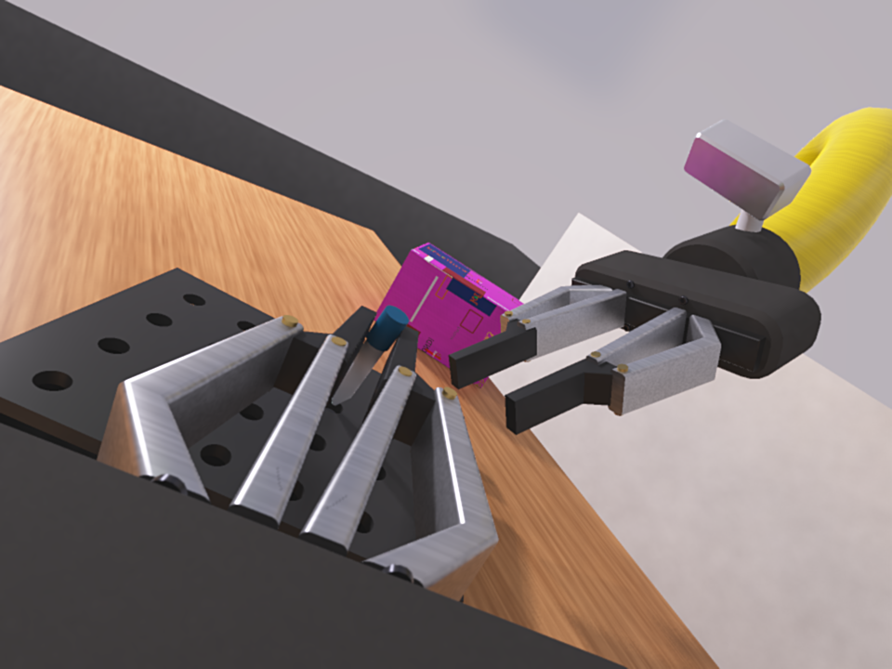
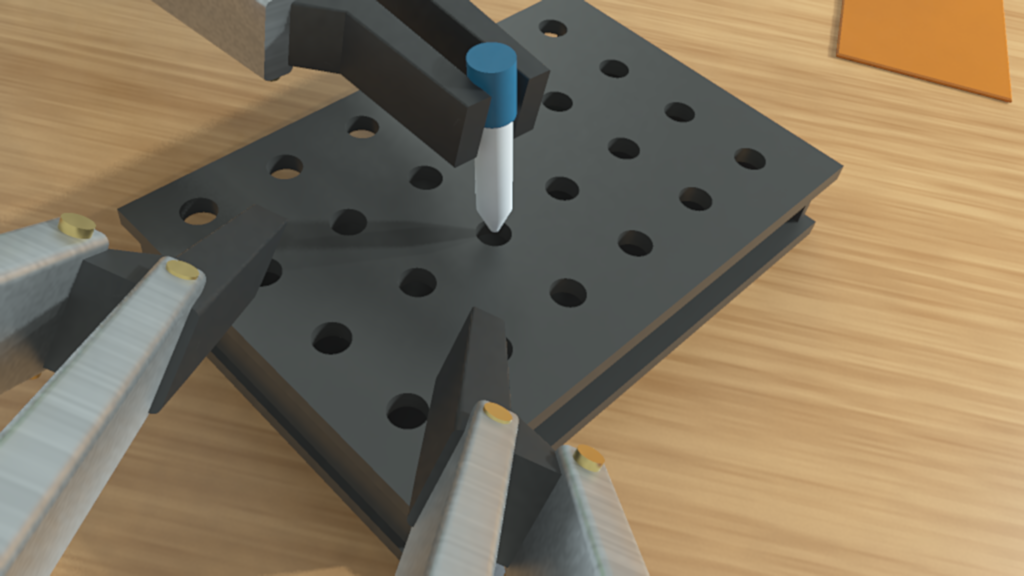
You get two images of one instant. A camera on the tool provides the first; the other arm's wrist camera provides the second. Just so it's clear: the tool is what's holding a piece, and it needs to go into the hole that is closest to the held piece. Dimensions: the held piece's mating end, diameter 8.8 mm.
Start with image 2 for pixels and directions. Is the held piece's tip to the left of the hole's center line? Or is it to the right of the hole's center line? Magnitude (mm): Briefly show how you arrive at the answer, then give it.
Lower end at (494, 228), hole at (493, 232)
Gap along the axis ≈ 1.4 mm
Pushed straight in, it lands at (494, 232)
Its miss has a component of 0.3 px to the right
Scale that way ≈ 3.97 px/mm
Offset = 0.3 / 3.97 = 0.1 mm
So: 0.1 mm right

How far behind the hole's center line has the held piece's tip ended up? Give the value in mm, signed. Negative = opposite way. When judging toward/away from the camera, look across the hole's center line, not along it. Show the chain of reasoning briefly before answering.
Image 2: lower end at (494, 228), hole at (493, 232)
Image 1: lower end at (334, 403), hole at (333, 406)
Let g be the gap along the axis, d the offset away from image 2's camera, and s the offset to the right in image 2
s ≈ 0.1 mm
In image 2 it looks 1.0 mm out along the axis: 0.69 g + 0.72 d = 1.0
In image 1 it looks 1.2 mm out along the axis: 0.82 g - 0.38 d + 0.43 s = 1.2
Solving: g = 1.4 mm, d = 0.0 mm
So: 0.0
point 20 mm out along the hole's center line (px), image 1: (353, 370)
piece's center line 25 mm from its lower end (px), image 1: (362, 363)
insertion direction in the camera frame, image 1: [-0.51, 0.79, 0.34]
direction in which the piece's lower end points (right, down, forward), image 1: [-0.57, 0.72, 0.39]
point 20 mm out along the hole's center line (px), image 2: (502, 174)
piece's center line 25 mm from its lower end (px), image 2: (493, 153)
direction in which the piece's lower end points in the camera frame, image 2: [0.00, 0.65, 0.76]
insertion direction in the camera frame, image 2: [-0.11, 0.65, 0.76]
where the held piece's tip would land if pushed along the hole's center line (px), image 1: (332, 405)
